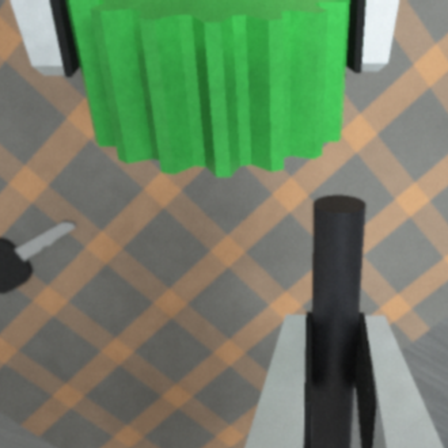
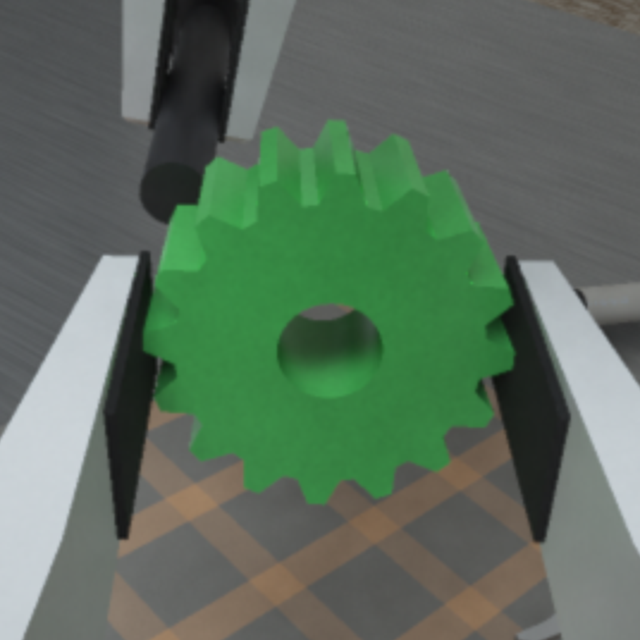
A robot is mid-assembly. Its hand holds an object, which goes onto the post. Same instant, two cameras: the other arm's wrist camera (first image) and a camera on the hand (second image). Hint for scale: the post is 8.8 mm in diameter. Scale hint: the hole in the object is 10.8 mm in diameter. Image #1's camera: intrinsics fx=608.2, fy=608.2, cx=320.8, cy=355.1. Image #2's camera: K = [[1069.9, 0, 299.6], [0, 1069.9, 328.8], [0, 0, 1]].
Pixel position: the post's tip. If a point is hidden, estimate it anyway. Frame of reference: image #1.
(339, 203)

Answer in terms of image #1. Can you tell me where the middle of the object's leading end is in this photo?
(221, 123)

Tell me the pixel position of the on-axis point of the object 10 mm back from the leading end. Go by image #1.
(216, 53)

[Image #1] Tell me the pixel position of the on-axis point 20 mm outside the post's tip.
(344, 71)

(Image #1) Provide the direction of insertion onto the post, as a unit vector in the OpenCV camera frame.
[-0.02, 0.83, 0.56]

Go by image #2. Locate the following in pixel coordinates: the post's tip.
(174, 194)

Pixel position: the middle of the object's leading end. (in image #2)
(323, 278)

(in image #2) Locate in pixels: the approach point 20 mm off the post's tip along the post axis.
(157, 278)

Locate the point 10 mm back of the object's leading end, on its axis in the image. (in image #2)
(326, 316)

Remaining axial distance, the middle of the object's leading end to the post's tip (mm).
12 mm

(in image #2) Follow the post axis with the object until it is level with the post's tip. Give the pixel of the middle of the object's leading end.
(320, 228)

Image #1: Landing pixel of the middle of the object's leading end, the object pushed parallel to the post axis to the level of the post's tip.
(226, 199)

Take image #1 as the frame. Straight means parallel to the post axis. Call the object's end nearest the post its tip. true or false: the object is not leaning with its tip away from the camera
false

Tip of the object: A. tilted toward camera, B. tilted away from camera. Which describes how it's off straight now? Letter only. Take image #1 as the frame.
B

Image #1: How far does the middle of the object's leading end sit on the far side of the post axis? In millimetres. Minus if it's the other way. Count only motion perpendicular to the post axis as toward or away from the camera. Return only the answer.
2

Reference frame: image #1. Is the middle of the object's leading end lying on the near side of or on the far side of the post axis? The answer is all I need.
far side
